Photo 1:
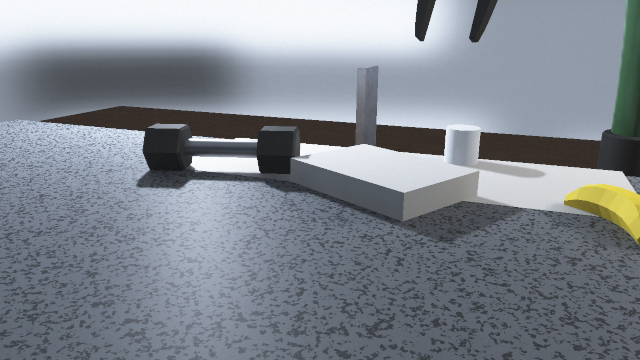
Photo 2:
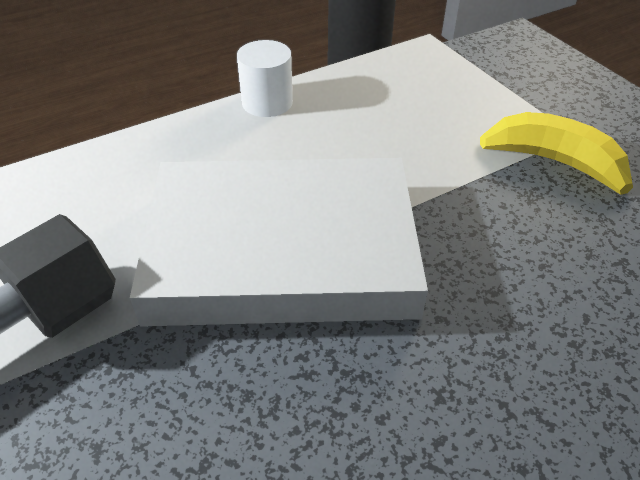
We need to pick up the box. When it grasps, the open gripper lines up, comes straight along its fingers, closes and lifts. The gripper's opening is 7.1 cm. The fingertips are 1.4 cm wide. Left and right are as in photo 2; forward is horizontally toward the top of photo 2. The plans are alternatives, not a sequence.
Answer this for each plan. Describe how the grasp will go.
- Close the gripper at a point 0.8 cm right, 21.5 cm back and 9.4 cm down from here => The fingers miss it, and close on air.
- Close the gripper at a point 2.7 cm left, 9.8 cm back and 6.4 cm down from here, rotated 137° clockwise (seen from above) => The fingers miss it, and close on air.
